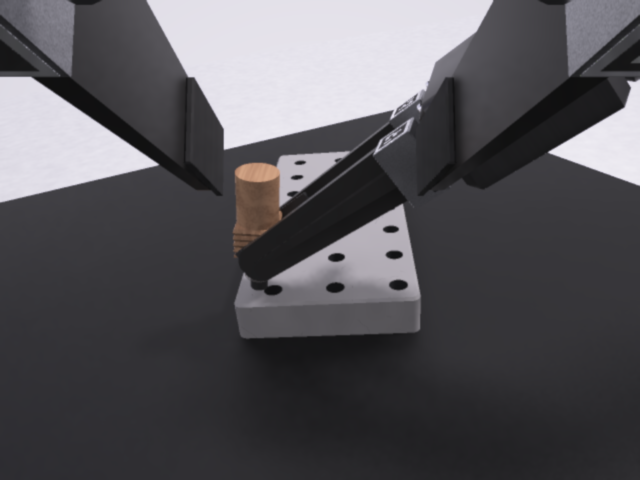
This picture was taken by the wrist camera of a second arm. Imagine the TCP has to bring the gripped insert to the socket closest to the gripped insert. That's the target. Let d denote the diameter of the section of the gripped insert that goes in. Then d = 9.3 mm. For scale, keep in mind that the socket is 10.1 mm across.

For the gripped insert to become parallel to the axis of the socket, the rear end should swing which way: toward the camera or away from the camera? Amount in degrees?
away, 3.7°
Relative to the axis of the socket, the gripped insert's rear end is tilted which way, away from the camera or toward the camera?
toward
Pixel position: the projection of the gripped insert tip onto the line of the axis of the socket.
(272, 282)
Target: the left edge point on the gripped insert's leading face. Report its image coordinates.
(251, 286)
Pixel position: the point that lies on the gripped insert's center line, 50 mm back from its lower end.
(257, 202)
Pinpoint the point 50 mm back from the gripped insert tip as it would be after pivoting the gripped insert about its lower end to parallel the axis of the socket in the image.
(245, 200)
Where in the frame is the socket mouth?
(273, 290)
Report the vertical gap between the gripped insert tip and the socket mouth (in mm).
4.7 mm
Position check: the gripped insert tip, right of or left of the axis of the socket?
left
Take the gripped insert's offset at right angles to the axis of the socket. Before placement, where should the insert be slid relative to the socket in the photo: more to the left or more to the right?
It should be slid more to the right.
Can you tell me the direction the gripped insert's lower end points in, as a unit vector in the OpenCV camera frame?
[-0.04, 0.85, 0.53]
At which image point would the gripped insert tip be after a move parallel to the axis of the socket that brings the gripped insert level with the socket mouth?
(260, 292)
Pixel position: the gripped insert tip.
(259, 285)
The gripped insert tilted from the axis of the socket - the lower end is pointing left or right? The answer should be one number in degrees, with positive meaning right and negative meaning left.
-6.7
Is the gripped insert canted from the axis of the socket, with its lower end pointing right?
no
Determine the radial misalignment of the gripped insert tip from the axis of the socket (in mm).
7.0 mm
